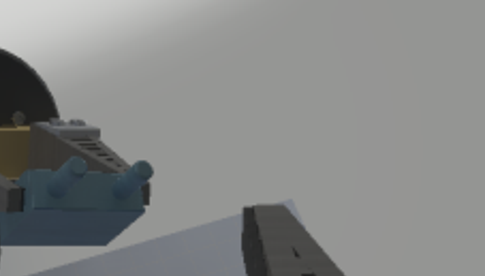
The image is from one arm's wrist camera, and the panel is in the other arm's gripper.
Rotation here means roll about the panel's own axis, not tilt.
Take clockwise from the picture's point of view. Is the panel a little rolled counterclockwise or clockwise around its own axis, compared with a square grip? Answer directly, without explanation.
clockwise
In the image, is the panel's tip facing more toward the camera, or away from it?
toward
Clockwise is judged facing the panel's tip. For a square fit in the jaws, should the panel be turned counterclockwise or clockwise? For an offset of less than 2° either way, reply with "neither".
counterclockwise
